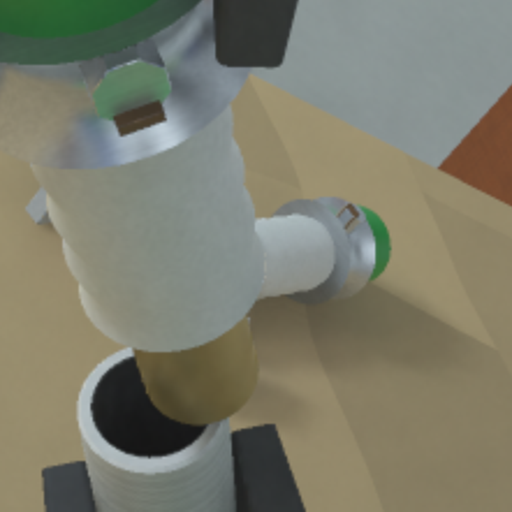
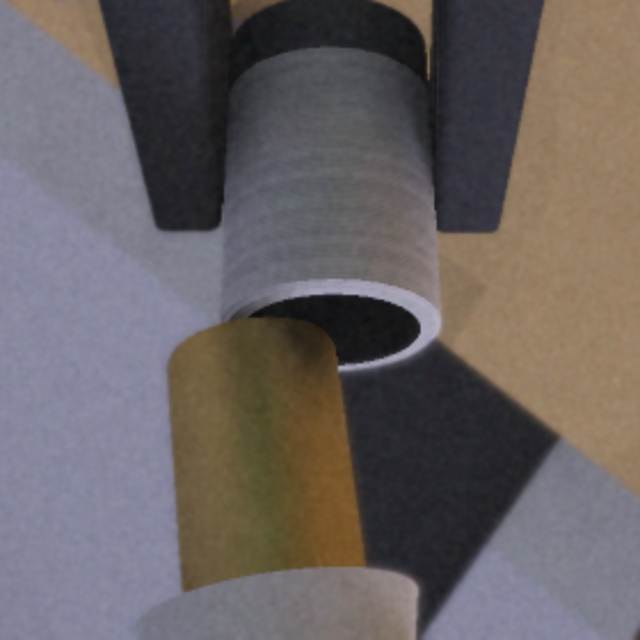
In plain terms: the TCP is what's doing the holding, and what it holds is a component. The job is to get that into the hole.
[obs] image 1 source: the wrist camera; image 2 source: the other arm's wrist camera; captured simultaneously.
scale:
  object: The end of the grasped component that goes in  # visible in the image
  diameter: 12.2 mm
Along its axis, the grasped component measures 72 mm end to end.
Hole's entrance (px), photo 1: x=151, y=403
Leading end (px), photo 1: x=202, y=375
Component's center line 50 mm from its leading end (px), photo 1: x=101, y=38
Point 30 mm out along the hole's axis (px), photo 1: x=126, y=208
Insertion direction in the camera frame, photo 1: [0.12, 0.78, 0.61]
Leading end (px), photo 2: x=250, y=352
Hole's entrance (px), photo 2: x=330, y=331
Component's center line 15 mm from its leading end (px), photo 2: x=272, y=561
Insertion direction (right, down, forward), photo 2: [-0.03, -0.85, 0.53]
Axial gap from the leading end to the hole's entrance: 0.9 mm
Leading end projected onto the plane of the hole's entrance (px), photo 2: x=251, y=341
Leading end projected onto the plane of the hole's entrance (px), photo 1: x=202, y=380
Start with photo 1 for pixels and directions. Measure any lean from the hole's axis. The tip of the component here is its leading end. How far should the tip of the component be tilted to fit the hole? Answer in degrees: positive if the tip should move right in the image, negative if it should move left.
-7°
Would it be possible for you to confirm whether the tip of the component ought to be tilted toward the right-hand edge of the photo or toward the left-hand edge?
It ought to be tilted toward the left-hand edge.
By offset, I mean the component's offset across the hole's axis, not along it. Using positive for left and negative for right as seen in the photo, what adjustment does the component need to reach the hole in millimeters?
+5.6 mm
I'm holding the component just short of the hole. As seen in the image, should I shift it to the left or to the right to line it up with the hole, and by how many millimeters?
To the left, 5.6 mm
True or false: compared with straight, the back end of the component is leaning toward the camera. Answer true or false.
true
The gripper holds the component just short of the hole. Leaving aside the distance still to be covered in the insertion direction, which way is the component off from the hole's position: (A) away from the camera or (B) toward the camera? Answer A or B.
A
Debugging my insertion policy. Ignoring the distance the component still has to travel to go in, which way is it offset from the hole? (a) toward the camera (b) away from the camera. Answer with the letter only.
b
